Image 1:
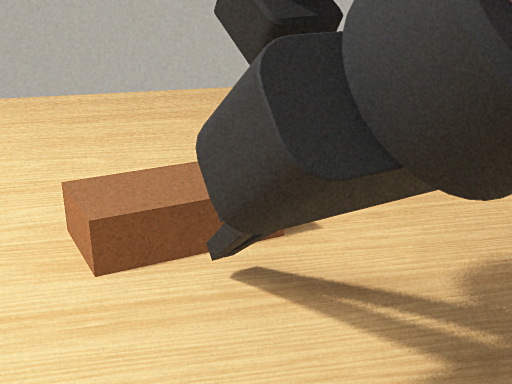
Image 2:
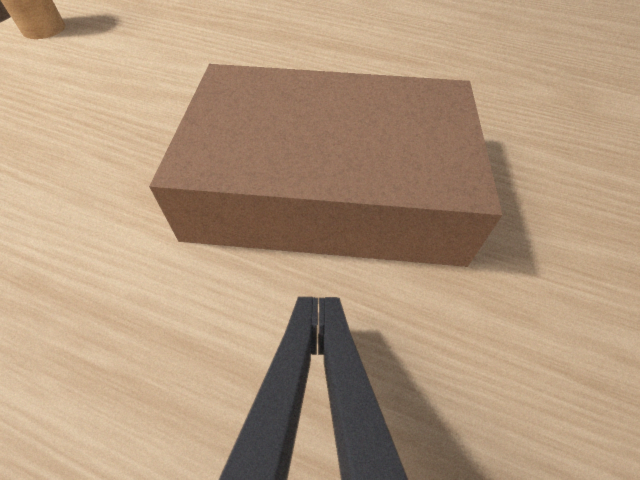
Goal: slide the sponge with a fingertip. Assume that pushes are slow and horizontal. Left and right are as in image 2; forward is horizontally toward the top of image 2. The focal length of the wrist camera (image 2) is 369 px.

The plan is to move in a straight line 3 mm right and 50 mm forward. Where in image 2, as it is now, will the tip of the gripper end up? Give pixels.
[325, 184]

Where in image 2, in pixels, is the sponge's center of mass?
[329, 158]

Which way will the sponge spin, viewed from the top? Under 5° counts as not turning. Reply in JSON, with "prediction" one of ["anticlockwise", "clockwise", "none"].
{"prediction": "none"}
